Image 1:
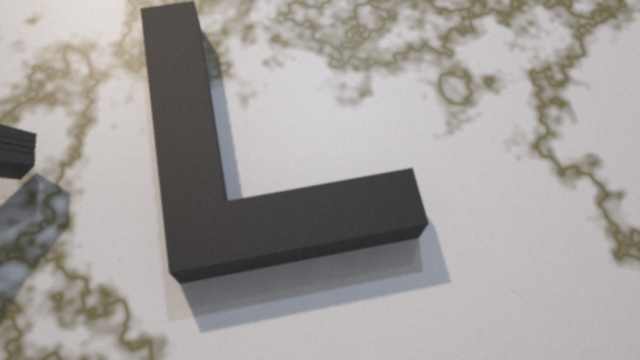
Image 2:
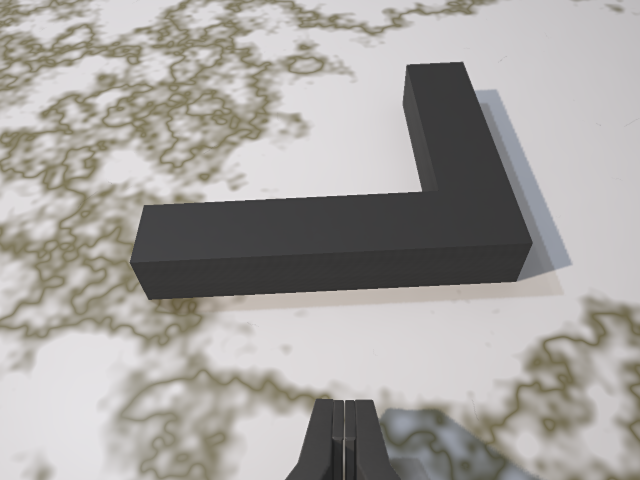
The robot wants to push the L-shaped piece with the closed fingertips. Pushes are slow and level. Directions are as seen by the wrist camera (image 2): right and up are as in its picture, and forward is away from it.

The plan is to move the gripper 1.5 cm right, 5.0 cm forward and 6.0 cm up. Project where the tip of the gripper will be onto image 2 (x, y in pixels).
(382, 201)

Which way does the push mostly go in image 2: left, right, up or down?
up

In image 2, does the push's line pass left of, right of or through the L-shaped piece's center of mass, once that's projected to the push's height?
Through it

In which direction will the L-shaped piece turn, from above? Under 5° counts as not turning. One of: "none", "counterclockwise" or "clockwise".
none

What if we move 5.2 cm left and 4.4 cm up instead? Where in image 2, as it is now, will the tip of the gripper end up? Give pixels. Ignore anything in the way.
(133, 253)
